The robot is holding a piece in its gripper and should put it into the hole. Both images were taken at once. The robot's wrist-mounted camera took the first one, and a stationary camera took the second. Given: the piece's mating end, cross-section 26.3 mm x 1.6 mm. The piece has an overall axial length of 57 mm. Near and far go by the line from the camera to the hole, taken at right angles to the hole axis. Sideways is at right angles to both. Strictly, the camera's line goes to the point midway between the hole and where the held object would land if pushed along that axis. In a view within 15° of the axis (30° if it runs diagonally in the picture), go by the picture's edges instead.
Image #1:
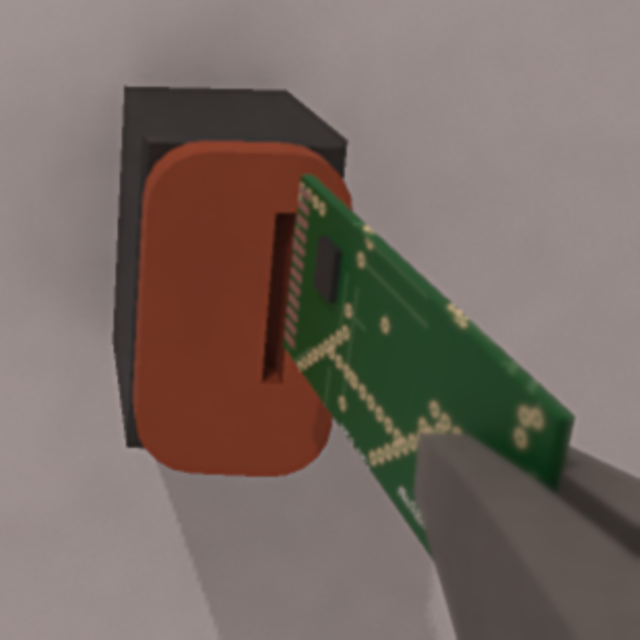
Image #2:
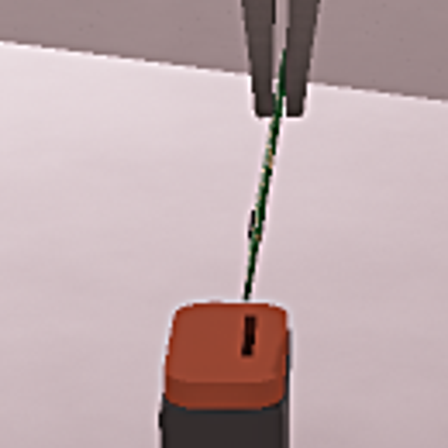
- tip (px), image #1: (296, 262)
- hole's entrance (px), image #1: (278, 299)
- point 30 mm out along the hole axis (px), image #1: (329, 389)
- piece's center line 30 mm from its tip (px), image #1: (395, 378)
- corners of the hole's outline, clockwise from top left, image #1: (275, 212), (297, 212), (282, 384), (261, 383)
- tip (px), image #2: (248, 277)
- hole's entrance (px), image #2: (249, 336)
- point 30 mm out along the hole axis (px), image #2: (249, 225)
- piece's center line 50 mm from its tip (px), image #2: (279, 97)
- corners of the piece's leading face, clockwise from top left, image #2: (247, 254), (252, 255), (249, 302), (243, 301)
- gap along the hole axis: 12 mm
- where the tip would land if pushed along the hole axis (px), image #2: (247, 320)
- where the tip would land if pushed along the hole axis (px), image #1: (278, 235)

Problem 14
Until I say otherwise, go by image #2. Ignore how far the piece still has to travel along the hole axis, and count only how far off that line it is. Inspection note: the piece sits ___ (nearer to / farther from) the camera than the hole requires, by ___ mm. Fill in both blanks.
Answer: Farther from, 10 mm

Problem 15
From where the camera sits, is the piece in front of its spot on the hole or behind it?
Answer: behind

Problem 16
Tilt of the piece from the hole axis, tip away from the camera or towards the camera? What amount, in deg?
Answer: away, 6°

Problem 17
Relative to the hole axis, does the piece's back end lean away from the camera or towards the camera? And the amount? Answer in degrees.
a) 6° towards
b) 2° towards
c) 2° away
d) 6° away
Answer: a

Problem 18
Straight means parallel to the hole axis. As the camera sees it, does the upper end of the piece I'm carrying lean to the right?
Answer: Yes

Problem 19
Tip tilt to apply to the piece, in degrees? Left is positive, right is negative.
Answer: -8°

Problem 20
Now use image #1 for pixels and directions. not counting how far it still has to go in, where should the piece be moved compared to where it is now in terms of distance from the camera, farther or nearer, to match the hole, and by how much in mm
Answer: farther, 9 mm

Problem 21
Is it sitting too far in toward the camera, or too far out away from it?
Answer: Too far in toward the camera

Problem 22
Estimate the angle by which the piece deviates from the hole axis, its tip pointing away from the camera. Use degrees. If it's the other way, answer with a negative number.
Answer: -10

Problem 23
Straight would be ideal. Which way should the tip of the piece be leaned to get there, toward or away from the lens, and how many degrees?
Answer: Away from the lens, 10°
